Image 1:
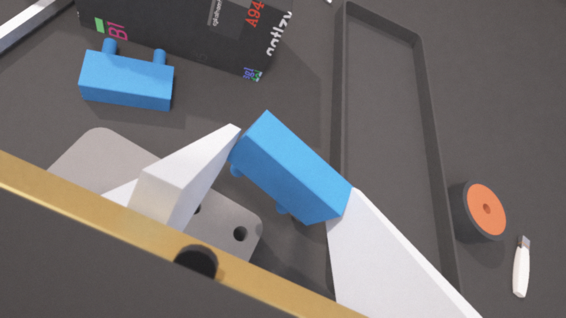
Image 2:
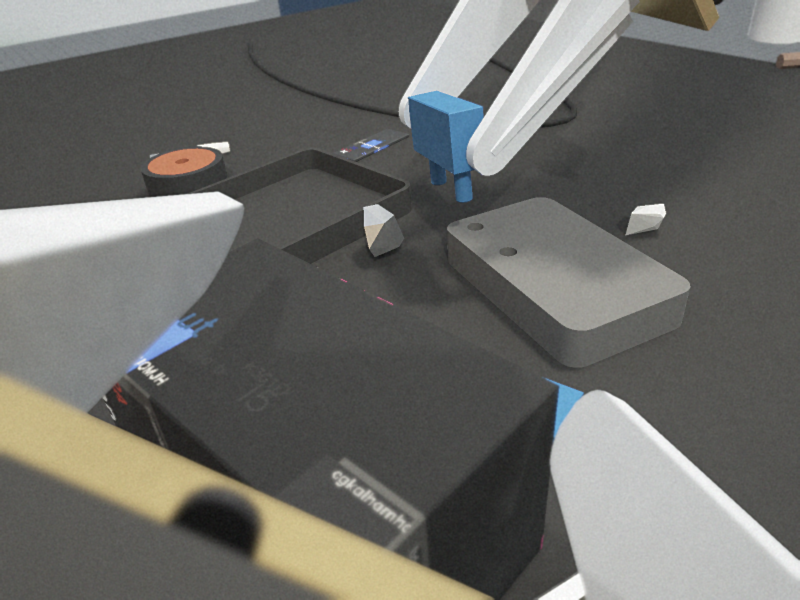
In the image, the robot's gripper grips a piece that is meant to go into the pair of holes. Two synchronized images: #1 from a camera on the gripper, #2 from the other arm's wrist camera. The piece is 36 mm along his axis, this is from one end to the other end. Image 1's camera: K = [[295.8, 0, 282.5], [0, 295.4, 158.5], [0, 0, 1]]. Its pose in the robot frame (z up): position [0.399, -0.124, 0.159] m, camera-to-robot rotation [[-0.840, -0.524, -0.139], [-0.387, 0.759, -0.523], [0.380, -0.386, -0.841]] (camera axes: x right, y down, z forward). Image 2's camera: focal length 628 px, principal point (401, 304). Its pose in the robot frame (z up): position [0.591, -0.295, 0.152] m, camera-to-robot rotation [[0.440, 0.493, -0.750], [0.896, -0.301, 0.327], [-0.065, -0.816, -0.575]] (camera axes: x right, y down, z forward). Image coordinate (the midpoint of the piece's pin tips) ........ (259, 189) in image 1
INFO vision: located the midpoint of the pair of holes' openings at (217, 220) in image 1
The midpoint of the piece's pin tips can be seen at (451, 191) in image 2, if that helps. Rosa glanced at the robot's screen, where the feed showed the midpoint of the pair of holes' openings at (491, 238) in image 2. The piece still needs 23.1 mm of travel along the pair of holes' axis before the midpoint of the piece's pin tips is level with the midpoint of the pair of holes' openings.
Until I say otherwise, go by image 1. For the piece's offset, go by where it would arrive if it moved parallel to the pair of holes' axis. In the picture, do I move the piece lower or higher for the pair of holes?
Move it lower in the picture.

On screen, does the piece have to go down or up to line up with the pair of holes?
Down

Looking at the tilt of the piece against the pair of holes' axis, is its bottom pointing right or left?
left

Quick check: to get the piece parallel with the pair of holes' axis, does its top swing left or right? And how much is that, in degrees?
7° left

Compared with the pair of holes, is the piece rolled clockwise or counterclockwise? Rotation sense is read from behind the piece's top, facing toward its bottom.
clockwise

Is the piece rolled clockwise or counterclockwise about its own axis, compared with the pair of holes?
clockwise

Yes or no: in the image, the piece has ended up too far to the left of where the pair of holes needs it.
No

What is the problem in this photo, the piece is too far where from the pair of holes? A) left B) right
B

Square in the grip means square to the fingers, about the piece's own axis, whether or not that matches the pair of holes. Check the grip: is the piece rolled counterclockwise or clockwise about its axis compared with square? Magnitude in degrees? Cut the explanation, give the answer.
10° clockwise

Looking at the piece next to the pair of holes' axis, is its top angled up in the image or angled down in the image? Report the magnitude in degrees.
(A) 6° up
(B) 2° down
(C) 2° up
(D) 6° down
B

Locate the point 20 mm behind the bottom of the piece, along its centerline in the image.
(281, 176)

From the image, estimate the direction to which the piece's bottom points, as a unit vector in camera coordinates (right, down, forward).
[-0.49, 0.33, 0.81]

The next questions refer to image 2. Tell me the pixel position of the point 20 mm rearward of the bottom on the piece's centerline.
(446, 143)

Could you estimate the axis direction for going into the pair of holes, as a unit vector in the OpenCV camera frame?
[0.06, 0.82, 0.57]

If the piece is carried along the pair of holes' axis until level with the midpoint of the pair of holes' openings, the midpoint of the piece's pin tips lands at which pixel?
(452, 240)

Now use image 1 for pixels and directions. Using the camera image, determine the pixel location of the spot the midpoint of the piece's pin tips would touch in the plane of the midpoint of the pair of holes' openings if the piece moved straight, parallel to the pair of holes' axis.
(245, 202)

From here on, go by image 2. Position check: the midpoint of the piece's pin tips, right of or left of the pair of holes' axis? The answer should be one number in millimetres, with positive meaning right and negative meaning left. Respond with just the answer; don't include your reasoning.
-16.7

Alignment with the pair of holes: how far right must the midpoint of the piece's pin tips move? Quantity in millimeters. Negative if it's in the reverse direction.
16.7
